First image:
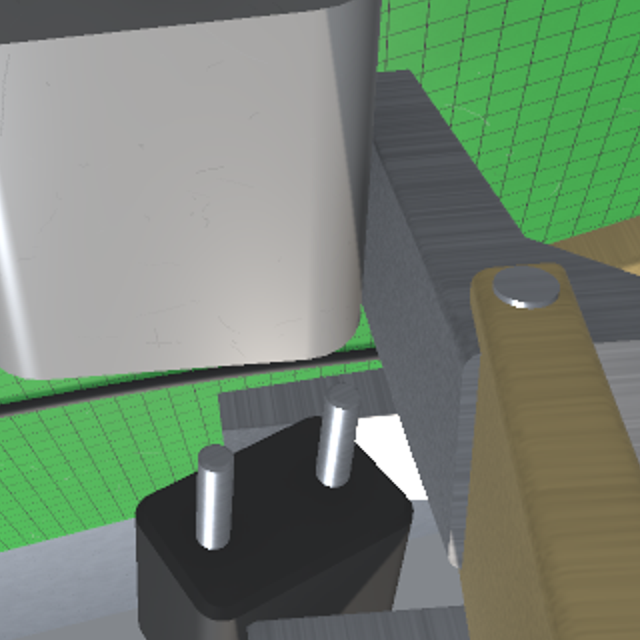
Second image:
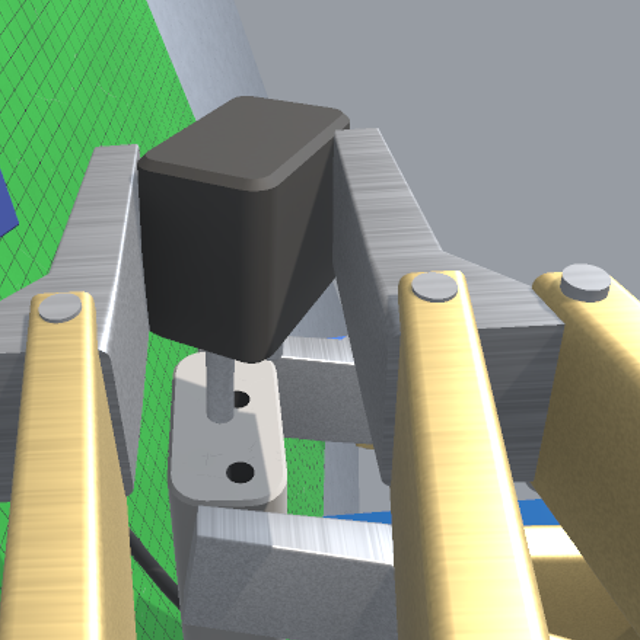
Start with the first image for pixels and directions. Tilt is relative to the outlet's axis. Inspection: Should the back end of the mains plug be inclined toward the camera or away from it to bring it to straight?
The back end should be inclined 2° away from the camera.

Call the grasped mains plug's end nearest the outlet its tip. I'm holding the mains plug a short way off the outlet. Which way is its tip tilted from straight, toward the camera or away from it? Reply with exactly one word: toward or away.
away

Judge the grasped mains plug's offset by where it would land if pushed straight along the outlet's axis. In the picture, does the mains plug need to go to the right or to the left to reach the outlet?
It needs to go to the left.

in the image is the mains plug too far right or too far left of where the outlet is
too far right

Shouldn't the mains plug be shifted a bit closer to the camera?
No

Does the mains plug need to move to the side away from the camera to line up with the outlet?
Yes

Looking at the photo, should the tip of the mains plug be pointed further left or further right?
It should be pointed further left.
